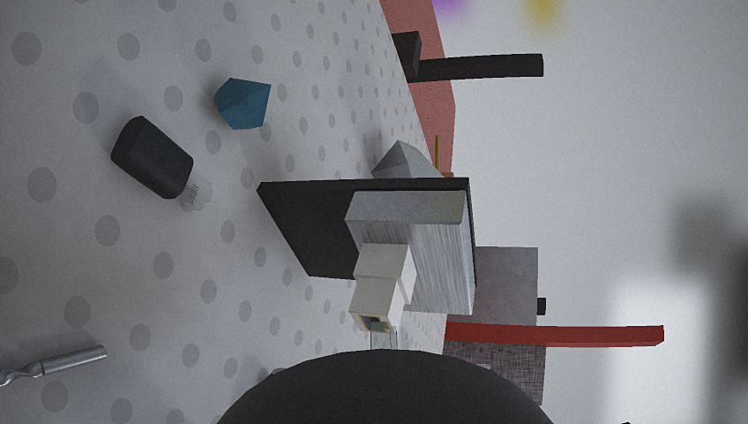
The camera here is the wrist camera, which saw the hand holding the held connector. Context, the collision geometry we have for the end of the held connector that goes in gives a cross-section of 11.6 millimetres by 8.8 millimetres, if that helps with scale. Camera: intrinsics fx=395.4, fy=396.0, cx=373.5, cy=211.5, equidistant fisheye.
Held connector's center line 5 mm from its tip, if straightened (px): (377, 342)
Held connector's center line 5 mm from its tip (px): (380, 342)
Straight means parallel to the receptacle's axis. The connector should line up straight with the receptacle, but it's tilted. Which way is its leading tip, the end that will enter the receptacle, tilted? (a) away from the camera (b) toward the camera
a
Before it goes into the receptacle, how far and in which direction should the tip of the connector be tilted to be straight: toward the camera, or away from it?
6° toward the camera
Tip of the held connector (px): (380, 329)
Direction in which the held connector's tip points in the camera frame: [-0.01, -0.70, 0.71]
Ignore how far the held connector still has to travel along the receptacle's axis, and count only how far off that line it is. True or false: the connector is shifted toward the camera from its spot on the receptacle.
True
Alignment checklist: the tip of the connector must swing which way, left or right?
right
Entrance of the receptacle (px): (373, 324)
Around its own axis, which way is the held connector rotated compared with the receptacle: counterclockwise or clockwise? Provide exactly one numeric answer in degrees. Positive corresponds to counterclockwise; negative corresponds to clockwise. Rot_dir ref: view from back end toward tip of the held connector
-13
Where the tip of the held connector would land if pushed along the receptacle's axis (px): (386, 308)
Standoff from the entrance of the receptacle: 8.7 mm
